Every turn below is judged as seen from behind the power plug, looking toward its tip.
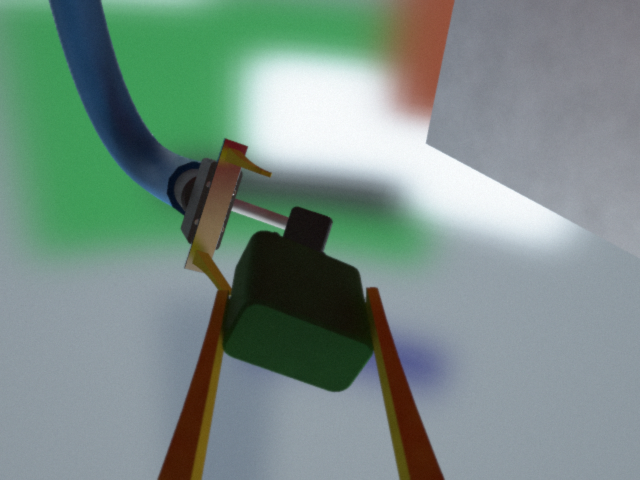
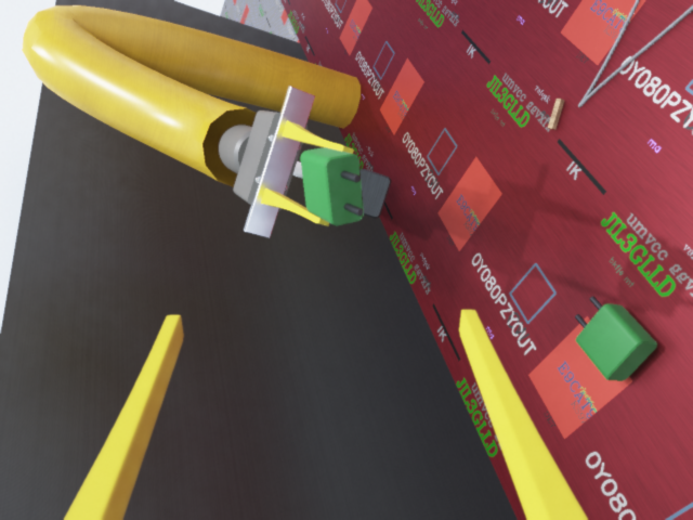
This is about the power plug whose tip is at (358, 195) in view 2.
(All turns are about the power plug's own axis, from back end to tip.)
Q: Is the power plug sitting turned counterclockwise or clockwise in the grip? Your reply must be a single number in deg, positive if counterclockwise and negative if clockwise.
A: -27
